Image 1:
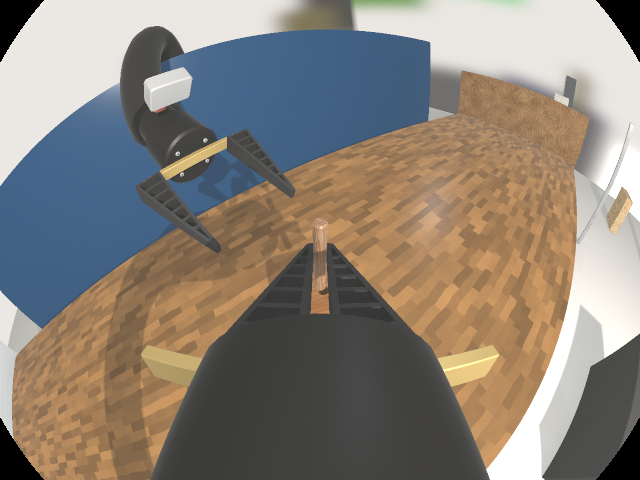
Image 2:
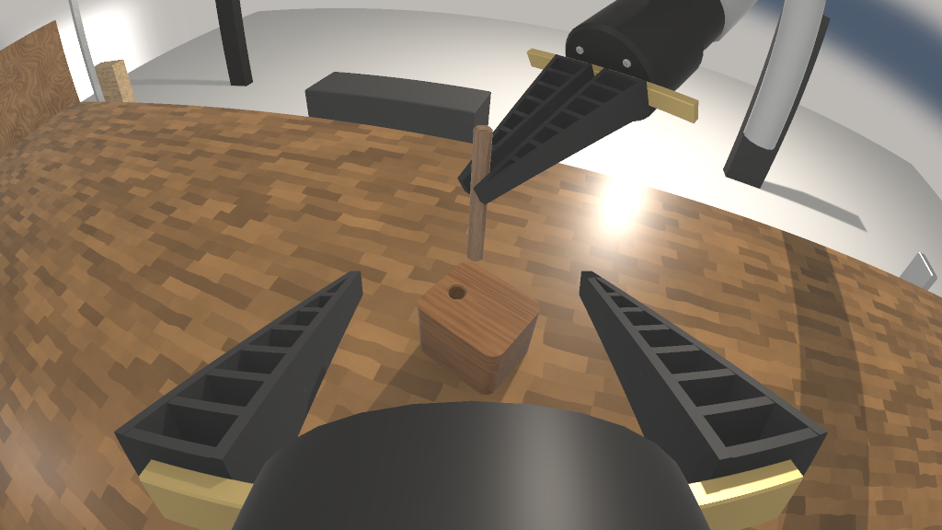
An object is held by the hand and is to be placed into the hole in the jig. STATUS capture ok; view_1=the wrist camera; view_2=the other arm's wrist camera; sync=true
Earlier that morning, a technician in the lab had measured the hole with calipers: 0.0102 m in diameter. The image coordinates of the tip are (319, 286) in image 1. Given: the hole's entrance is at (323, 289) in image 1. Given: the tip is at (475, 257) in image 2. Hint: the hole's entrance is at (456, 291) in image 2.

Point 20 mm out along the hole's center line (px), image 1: (321, 277)
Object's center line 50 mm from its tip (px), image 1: (319, 249)
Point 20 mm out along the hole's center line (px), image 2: (458, 268)
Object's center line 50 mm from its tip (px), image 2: (480, 176)
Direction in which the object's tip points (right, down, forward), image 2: [-0.05, 0.79, 0.61]
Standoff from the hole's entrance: 22.7 mm
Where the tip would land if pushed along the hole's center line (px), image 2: (472, 284)
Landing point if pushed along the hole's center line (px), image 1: (322, 299)

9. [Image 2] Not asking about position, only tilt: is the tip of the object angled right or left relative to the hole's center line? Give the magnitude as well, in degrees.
Right, 1°

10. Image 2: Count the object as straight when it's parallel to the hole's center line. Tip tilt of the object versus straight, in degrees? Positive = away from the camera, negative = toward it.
-8°

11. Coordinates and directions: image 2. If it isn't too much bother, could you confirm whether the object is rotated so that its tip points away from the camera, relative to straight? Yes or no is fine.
No

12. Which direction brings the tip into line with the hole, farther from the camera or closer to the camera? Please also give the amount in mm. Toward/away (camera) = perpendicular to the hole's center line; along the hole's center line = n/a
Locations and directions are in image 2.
Closer, 6.5 mm

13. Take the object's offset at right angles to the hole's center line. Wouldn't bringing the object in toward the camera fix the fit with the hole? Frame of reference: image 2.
Yes

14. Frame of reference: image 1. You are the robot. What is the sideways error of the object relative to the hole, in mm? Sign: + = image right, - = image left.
-2.4 mm

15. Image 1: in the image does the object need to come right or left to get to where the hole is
right
